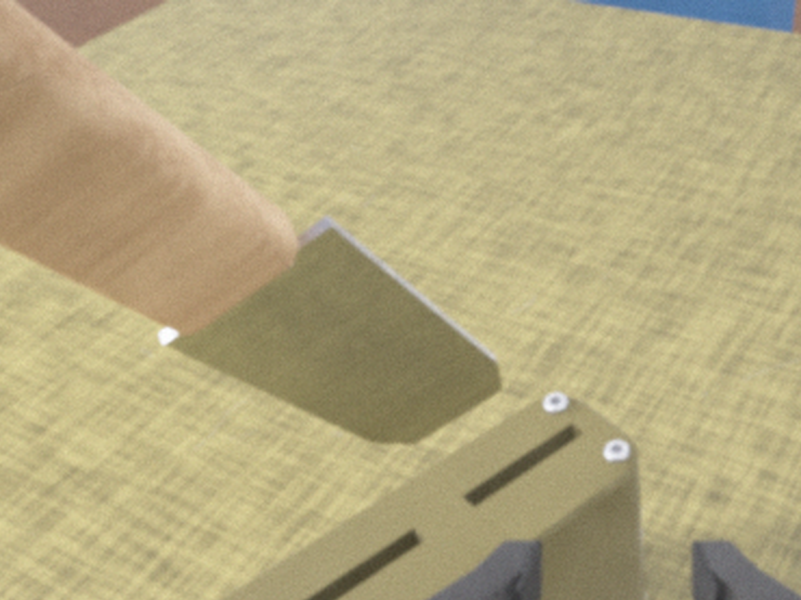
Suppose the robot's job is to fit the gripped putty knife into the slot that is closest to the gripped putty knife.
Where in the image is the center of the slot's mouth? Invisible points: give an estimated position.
[524, 463]
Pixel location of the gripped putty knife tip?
[457, 415]
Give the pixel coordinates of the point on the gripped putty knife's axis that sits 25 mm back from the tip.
[368, 359]
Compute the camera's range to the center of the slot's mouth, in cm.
15.7 cm
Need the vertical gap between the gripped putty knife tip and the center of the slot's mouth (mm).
19.8 mm
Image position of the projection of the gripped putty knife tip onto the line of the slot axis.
[508, 386]
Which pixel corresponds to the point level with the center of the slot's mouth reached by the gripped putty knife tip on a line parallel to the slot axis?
[480, 491]
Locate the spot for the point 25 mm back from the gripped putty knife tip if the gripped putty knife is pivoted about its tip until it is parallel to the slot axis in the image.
[420, 291]
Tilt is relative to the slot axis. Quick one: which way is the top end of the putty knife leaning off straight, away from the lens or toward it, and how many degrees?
Toward the lens, 21°
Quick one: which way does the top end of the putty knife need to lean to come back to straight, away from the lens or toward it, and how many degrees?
Away from the lens, 21°
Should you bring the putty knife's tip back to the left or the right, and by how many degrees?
The left, 22°
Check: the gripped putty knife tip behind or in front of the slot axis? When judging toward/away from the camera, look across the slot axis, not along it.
In front
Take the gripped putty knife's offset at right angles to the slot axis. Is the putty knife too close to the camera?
Yes.
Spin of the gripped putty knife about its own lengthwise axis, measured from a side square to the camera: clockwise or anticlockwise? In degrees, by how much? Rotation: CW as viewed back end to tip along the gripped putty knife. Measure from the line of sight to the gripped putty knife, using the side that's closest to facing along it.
Clockwise, 30 deg
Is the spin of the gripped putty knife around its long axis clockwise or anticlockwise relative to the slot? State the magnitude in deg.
Clockwise, 21 deg
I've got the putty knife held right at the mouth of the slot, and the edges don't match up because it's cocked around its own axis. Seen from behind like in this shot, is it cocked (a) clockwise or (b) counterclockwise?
a
